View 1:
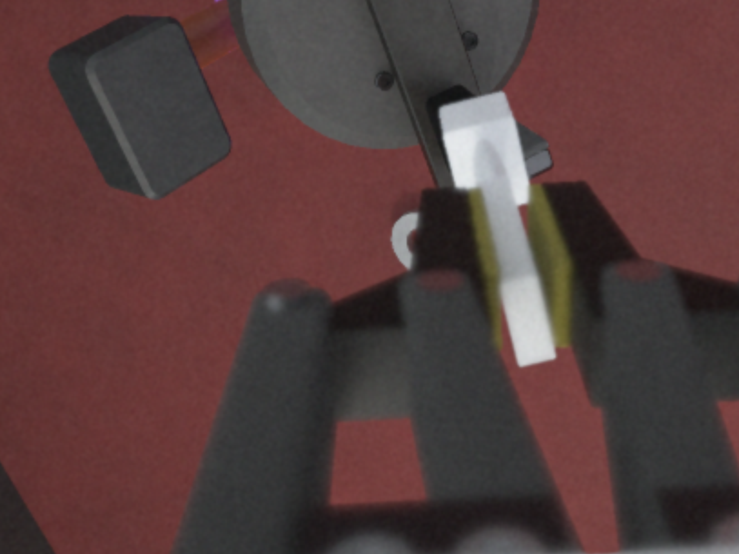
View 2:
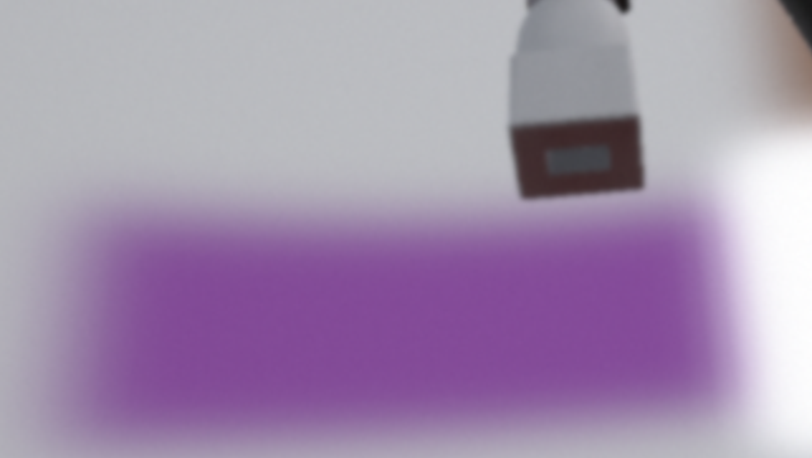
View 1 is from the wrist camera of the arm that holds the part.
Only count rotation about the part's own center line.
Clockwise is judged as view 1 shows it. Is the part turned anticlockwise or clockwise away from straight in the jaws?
Anticlockwise

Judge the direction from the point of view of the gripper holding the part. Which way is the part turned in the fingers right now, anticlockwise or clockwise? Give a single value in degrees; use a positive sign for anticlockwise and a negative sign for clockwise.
+12.0

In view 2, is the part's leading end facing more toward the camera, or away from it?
Toward

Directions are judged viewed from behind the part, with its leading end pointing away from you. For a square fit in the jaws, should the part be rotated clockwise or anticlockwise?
Clockwise

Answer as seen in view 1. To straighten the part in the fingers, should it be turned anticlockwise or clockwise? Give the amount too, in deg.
Clockwise, 12.0°
